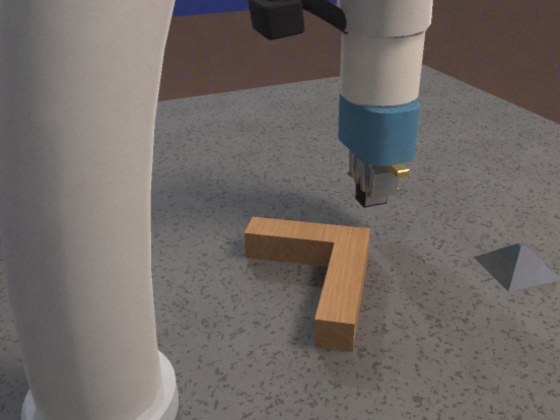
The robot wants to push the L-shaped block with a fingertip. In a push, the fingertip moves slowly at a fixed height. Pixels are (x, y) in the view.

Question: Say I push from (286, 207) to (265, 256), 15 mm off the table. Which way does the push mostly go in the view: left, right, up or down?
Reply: down

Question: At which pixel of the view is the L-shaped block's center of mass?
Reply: (323, 265)

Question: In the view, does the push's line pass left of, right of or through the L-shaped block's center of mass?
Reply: Left of it

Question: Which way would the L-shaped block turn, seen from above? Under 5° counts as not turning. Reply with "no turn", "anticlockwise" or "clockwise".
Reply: anticlockwise
